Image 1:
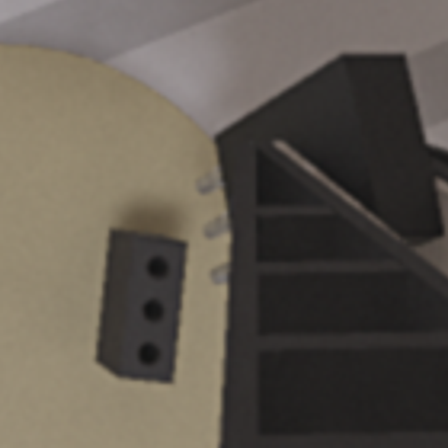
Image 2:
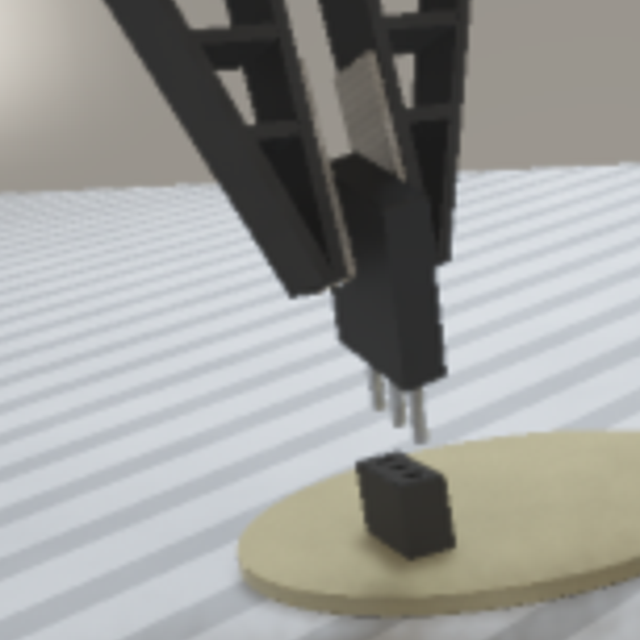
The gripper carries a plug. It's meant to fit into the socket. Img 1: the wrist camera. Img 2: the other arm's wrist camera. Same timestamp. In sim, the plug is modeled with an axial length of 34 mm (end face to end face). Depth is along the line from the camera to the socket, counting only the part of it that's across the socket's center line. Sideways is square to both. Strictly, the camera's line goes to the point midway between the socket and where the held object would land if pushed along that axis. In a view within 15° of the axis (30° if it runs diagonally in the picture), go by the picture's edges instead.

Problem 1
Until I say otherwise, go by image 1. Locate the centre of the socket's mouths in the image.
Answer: (154, 310)
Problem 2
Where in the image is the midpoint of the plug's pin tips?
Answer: (210, 230)
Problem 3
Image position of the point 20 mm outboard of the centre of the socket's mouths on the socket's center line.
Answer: (219, 342)
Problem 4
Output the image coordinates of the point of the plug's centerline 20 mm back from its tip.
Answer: (306, 184)
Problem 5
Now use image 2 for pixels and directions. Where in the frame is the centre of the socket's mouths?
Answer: (398, 466)
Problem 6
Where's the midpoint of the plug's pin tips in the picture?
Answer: (399, 423)
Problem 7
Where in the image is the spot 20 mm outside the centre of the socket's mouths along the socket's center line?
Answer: (375, 322)
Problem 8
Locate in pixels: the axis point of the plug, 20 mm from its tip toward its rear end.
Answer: (382, 286)
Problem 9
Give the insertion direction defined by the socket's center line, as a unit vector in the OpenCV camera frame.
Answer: [0.13, 0.96, 0.24]
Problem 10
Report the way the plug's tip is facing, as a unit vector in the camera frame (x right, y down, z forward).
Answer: [0.04, 0.84, 0.54]
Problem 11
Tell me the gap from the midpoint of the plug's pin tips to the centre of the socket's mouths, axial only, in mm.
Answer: 8.5
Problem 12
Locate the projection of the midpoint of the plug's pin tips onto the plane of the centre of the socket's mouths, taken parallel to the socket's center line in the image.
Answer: (410, 487)
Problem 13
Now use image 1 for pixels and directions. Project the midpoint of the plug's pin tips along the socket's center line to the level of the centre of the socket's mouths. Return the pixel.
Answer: (183, 223)
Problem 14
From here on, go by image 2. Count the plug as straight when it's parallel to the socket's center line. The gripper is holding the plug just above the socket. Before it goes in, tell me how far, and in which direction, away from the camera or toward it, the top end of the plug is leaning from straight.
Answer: 19 degrees, toward the camera
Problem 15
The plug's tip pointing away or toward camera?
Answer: away
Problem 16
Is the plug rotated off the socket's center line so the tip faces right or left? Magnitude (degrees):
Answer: 2° left
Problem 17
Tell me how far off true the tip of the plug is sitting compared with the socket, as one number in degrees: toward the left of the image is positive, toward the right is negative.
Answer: 2°
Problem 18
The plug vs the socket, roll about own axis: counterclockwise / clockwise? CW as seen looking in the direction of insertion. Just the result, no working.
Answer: Counterclockwise
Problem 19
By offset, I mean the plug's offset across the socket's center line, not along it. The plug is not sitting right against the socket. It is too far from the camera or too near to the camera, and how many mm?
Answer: Too near to the camera, by 10.8 mm.
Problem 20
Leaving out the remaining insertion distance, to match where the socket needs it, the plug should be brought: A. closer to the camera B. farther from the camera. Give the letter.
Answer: B
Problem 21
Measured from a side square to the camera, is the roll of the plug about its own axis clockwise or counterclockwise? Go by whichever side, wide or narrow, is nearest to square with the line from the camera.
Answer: Counterclockwise
